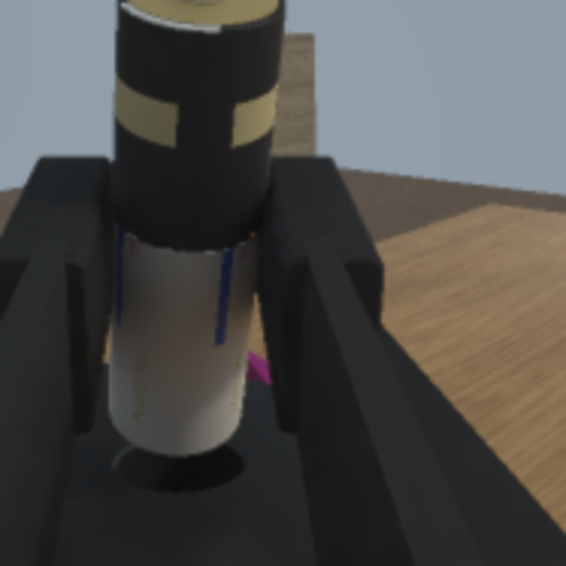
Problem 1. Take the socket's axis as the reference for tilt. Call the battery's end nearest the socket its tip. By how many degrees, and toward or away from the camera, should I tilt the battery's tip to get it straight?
21 degrees, toward the camera.
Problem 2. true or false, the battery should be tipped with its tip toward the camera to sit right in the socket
true
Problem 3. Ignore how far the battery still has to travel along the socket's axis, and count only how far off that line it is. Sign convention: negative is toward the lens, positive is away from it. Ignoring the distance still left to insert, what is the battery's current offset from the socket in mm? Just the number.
-5
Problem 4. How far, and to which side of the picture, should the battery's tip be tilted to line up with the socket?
4° to the right
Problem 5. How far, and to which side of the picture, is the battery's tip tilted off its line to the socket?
4° to the left
